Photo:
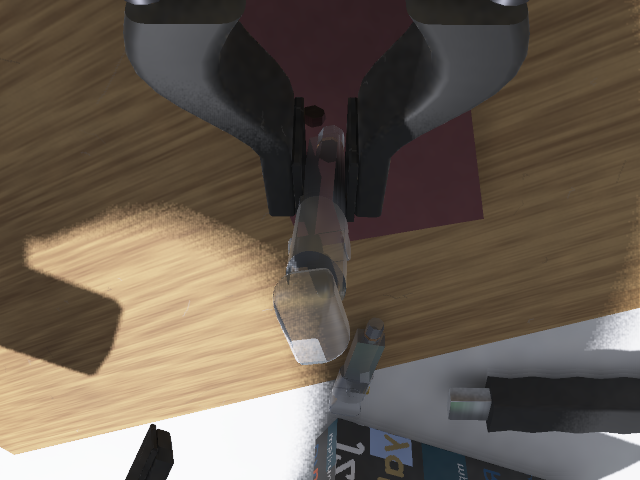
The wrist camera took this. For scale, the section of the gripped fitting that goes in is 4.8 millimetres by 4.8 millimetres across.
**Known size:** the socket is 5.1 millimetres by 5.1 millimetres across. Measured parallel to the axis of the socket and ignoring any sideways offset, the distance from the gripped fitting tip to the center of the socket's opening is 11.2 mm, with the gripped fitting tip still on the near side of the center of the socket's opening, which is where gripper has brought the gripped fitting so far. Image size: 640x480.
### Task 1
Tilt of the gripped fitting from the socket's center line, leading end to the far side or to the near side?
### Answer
Far side

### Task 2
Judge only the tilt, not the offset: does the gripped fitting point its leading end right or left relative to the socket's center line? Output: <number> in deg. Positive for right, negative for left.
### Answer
+1

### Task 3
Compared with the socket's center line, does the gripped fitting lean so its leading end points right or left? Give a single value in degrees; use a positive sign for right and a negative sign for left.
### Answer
+1

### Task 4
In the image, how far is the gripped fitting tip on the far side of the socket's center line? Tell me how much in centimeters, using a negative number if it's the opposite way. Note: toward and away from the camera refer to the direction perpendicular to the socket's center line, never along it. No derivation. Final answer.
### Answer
-0.3

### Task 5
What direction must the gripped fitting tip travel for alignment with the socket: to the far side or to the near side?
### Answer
Far side

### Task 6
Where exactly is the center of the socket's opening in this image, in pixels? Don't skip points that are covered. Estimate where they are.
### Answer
[313, 116]

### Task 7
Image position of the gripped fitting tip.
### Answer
[331, 135]

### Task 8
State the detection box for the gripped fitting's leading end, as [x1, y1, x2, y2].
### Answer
[319, 124, 344, 146]

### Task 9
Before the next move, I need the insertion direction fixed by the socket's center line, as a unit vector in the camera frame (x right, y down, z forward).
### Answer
[0.06, -0.68, 0.73]

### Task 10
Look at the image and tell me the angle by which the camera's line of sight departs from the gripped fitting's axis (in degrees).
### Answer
31

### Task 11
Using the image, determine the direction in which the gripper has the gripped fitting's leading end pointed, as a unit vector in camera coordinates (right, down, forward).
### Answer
[0.07, -0.66, 0.75]

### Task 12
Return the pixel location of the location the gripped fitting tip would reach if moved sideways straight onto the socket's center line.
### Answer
[309, 146]

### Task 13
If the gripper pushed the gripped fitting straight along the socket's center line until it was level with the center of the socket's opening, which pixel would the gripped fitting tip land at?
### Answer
[334, 106]
